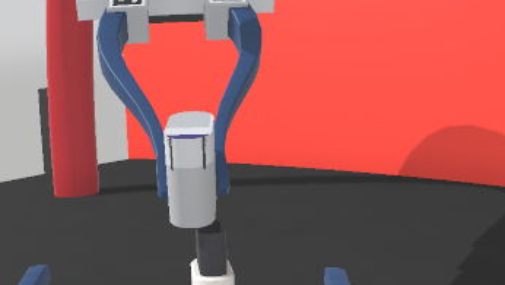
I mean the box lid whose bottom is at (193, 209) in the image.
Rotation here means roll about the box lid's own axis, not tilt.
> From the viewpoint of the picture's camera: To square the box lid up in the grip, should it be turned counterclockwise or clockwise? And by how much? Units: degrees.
counterclockwise, 7.2°
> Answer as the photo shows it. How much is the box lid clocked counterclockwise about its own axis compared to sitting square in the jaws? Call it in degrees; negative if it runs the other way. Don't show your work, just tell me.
-7.2
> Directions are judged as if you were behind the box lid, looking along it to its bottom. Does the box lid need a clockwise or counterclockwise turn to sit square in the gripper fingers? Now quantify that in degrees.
counterclockwise, 7.2°
